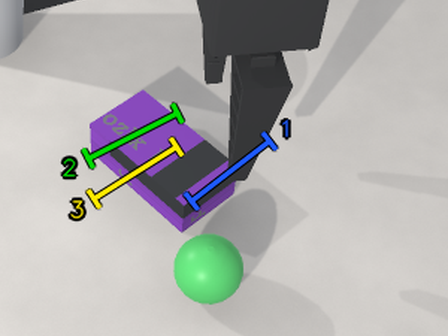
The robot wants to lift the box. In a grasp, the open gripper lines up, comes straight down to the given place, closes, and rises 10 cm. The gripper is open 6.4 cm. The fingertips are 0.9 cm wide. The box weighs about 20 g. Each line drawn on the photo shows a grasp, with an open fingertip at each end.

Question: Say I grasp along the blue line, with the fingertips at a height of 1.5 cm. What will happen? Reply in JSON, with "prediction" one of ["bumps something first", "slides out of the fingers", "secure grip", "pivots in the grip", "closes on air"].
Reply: {"prediction": "bumps something first"}
